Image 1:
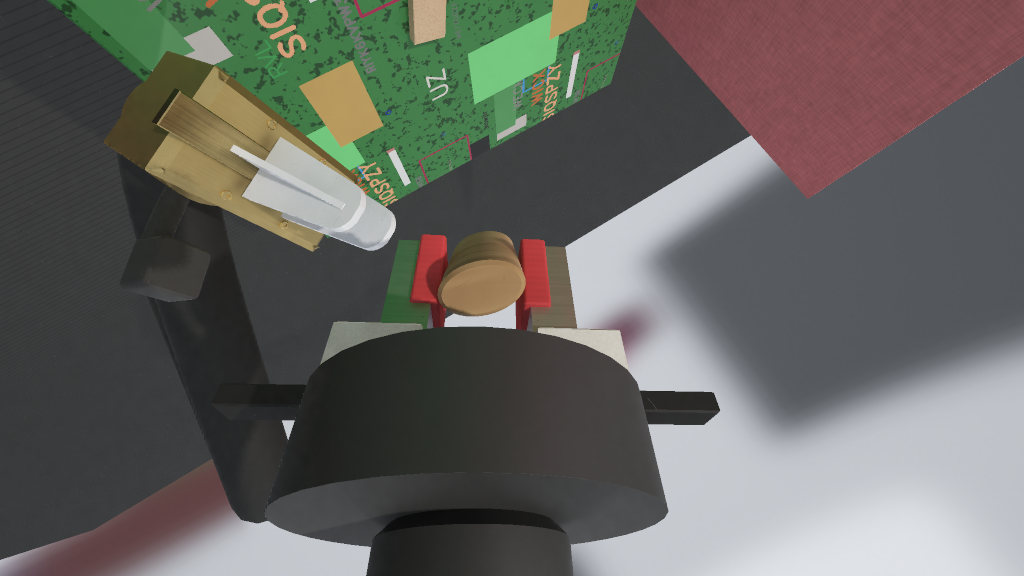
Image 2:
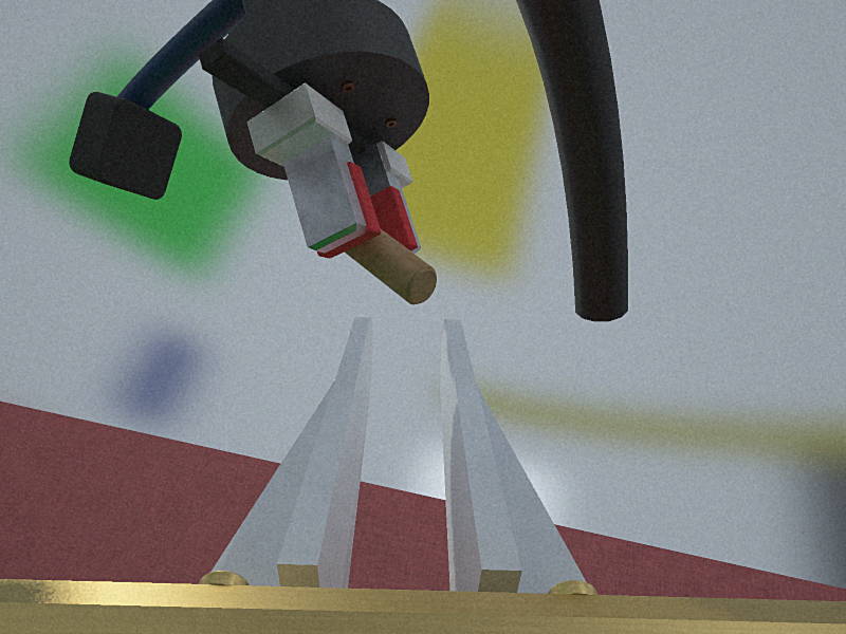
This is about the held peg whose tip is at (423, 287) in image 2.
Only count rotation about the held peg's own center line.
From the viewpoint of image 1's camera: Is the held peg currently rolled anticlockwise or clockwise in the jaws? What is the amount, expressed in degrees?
16 degrees anticlockwise

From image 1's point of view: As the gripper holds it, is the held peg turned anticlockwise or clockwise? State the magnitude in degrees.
16 degrees anticlockwise

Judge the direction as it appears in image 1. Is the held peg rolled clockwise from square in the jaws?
No

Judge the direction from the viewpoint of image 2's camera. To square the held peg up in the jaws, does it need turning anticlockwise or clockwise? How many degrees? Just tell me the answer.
16 degrees anticlockwise
